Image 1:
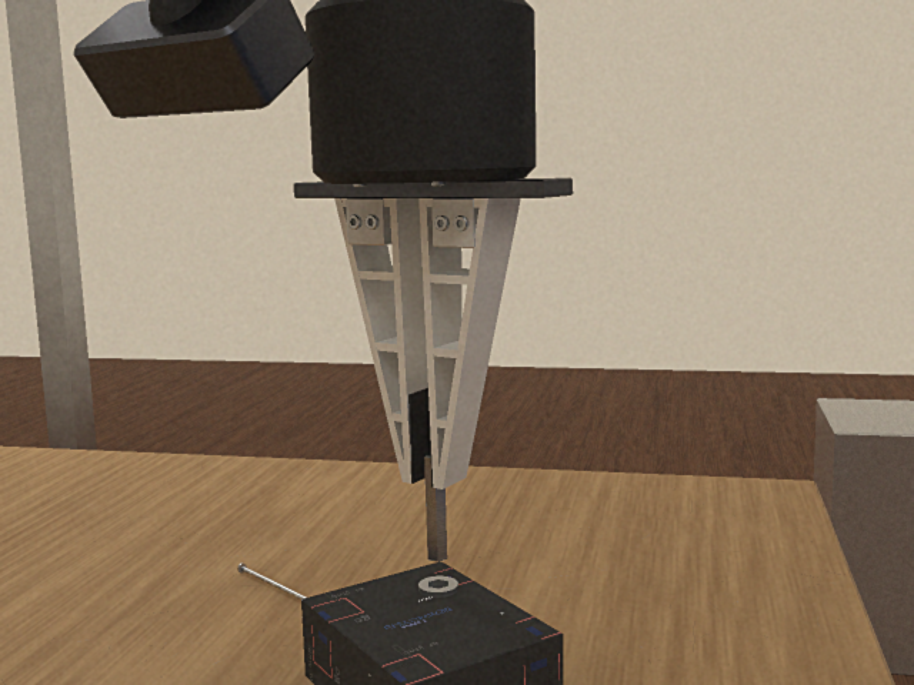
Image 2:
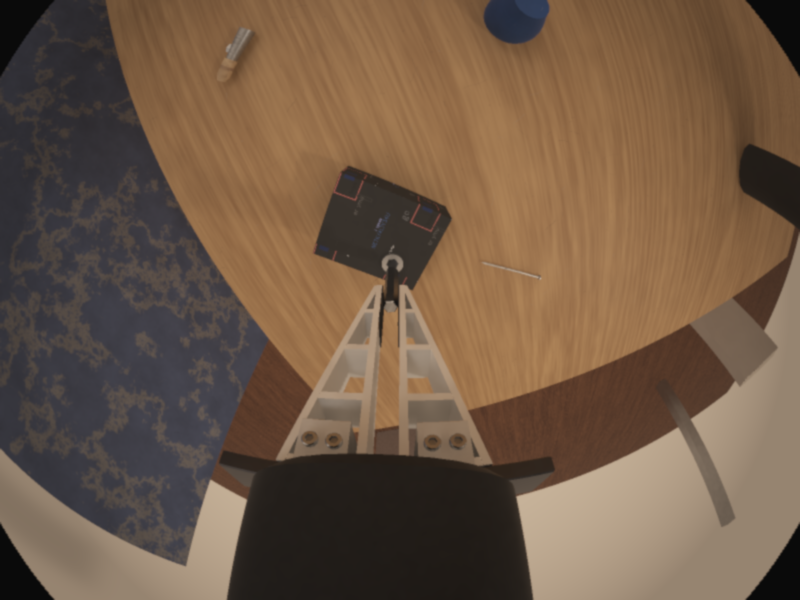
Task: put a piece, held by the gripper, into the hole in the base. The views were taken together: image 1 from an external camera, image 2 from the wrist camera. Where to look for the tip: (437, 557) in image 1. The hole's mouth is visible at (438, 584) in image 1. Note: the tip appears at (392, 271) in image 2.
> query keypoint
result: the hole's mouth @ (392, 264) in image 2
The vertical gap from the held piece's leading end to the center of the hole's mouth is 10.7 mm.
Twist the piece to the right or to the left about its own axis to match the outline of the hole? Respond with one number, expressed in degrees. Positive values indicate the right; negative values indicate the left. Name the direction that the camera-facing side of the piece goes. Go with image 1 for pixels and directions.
0.0

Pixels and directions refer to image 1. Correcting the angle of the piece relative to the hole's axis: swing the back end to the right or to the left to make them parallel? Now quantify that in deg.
0.1° right
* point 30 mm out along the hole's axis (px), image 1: (436, 510)
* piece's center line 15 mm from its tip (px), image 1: (436, 521)
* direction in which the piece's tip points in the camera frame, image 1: [0.03, 0.98, 0.18]
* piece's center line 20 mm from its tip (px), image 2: (391, 286)
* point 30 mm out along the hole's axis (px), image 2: (391, 286)
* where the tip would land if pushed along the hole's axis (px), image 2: (392, 264)
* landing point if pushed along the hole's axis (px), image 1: (438, 584)
